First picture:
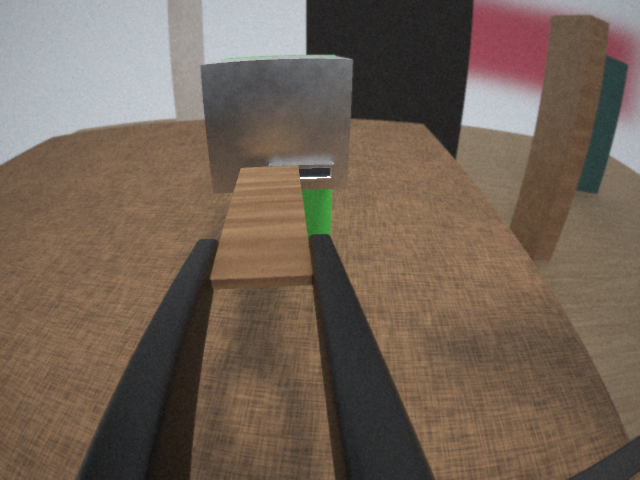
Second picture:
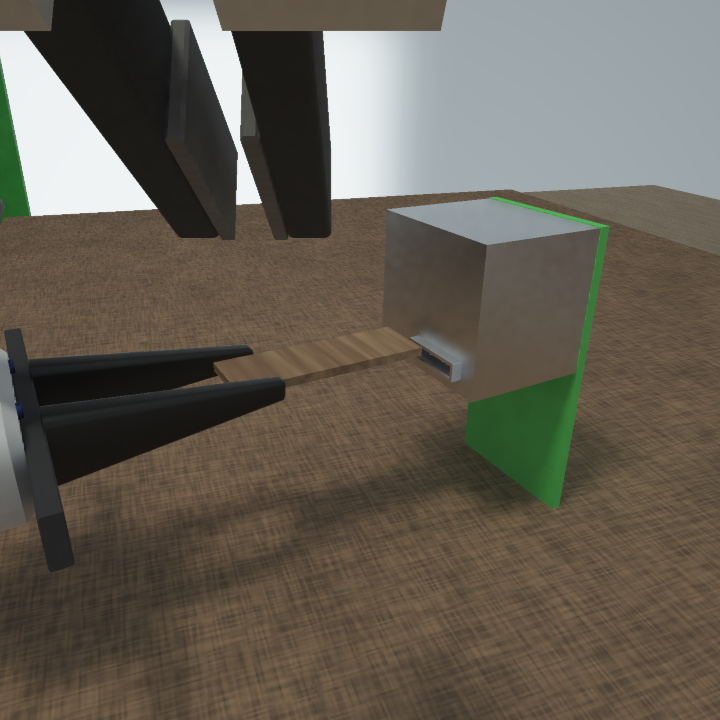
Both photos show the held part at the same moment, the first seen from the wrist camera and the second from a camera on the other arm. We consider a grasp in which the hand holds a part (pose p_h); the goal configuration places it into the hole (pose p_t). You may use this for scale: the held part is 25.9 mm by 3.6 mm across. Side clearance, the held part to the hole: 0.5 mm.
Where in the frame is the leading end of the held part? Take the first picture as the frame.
(269, 169)

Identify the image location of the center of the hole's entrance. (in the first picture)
(301, 173)

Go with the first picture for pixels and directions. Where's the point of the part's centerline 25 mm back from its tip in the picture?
(267, 192)

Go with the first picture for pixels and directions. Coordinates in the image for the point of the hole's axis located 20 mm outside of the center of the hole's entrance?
(304, 190)

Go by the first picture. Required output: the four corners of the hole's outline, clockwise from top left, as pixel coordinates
(272, 169), (330, 168), (330, 177), (273, 178)

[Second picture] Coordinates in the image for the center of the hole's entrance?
(429, 359)

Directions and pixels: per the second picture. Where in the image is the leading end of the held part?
(404, 340)

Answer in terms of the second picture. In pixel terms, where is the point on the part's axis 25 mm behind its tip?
(352, 351)

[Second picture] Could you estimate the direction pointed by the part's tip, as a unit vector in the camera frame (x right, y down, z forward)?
[0.87, -0.20, 0.45]

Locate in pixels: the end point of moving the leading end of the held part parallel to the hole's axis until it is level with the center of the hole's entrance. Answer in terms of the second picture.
(409, 339)

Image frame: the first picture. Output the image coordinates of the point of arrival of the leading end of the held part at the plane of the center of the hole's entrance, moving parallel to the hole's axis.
(269, 167)

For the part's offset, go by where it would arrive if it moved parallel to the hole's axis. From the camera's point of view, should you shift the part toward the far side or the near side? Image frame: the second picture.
The near side

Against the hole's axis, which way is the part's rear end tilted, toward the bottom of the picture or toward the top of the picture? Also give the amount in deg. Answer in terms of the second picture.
0.1° down

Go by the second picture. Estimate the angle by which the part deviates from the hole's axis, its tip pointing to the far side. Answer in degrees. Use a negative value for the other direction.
0.2

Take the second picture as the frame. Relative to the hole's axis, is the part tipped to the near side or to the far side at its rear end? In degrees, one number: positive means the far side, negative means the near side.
-0.2

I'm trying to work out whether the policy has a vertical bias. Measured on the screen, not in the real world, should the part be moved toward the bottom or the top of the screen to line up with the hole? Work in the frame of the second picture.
Bottom

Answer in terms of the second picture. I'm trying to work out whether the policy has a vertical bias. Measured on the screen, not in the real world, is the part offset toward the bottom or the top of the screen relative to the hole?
Top
